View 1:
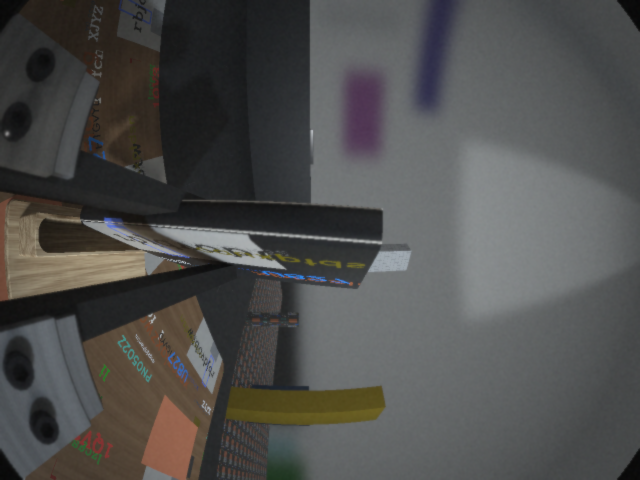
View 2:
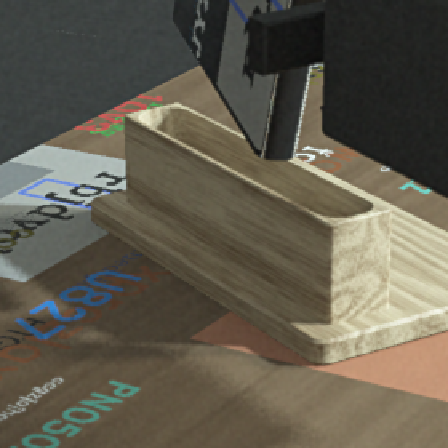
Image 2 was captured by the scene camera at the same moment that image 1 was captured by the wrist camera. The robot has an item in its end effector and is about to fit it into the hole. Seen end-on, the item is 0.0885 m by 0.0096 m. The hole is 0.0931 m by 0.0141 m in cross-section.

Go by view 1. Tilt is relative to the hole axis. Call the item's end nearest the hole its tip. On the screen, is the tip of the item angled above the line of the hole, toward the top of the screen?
Yes
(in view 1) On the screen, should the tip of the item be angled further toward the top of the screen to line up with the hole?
No
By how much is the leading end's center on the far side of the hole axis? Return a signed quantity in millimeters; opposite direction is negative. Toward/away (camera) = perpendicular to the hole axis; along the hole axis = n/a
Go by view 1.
+12.6
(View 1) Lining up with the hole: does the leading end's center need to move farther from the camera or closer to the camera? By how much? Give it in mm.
closer, 12.6 mm
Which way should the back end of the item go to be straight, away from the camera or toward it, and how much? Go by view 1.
Away from the camera, 9.0 degrees.
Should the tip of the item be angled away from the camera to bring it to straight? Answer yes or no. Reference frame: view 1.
no
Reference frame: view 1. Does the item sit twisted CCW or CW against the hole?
It sits twisted 16.3° CW.
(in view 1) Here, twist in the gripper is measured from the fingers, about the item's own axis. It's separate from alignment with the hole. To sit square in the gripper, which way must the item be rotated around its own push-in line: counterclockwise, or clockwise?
It must be rotated counterclockwise, by 16.7 degrees.
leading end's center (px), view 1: (146, 242)
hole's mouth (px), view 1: (112, 237)
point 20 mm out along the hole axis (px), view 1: (138, 236)
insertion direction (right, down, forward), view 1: [-1.00, 0.02, -0.03]
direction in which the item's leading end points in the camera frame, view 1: [-0.99, -0.08, 0.13]
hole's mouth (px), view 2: (247, 158)
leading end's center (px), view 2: (229, 82)
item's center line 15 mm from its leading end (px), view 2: (238, 24)
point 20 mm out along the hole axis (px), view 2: (246, 78)
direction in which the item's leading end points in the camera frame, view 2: [-0.08, 0.83, 0.55]
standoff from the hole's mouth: 15.2 mm
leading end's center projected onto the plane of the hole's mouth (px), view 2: (229, 142)
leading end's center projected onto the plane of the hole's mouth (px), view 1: (128, 242)
